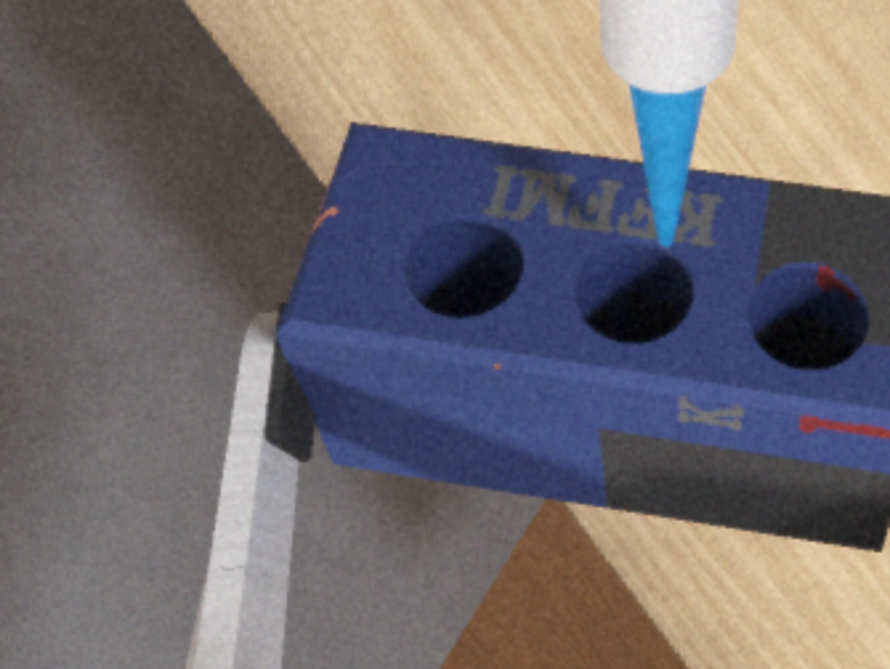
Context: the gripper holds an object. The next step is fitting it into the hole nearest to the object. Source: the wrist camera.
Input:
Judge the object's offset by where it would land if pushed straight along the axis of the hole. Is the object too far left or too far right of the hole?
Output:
right
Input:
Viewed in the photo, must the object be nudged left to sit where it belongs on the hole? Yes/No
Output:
Yes
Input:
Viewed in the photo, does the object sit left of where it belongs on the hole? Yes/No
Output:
No
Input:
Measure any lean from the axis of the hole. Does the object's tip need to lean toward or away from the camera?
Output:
It needs to lean away from the camera.
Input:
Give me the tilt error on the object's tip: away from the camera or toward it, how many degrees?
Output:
Toward the camera, 3°
